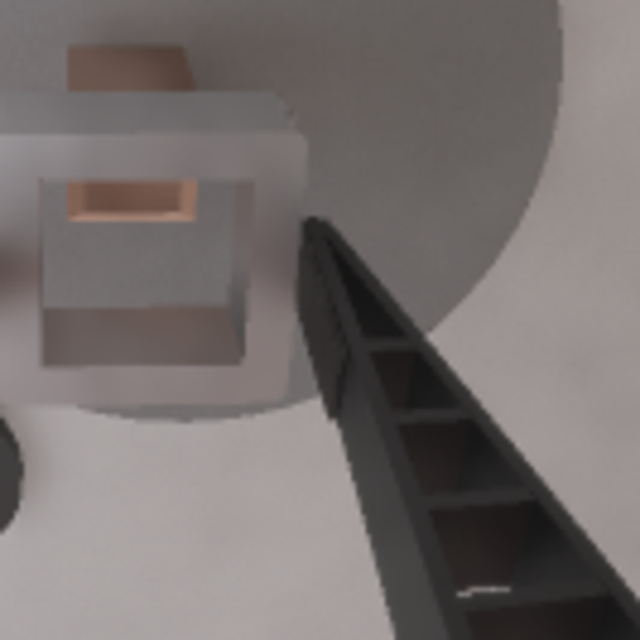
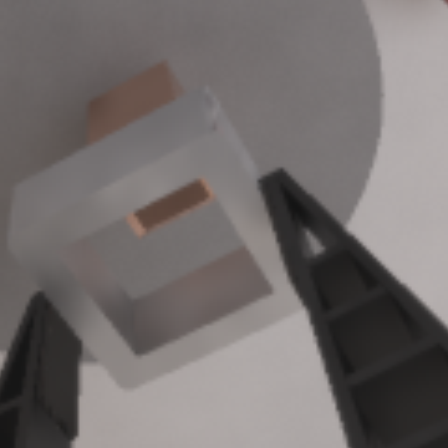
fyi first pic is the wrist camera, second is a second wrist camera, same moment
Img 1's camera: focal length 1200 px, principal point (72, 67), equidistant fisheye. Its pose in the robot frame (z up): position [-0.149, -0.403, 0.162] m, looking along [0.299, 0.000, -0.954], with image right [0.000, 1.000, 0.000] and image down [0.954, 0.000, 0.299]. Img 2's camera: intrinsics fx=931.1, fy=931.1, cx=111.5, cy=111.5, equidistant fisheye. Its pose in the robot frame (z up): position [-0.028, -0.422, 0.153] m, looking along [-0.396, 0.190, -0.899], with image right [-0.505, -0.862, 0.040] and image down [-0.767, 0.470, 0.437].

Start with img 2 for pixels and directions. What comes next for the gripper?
It's lined up and straight, so guide it straight on.
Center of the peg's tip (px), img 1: (133, 168)
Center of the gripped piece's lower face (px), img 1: (138, 223)
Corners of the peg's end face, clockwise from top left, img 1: (84, 122), (183, 122), (180, 212), (84, 213)
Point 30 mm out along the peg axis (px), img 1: (148, 287)
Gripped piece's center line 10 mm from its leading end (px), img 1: (144, 264)
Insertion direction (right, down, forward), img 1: [0.00, -0.30, 0.95]
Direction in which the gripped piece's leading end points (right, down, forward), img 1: [-0.01, -0.30, 0.95]
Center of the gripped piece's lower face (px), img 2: (160, 219)
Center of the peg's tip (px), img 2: (160, 186)
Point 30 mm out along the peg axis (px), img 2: (180, 309)
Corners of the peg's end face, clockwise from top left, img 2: (107, 176), (175, 140), (211, 197), (145, 230)
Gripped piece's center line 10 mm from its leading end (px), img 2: (166, 260)
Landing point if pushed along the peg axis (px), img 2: (153, 178)
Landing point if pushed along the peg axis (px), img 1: (133, 182)
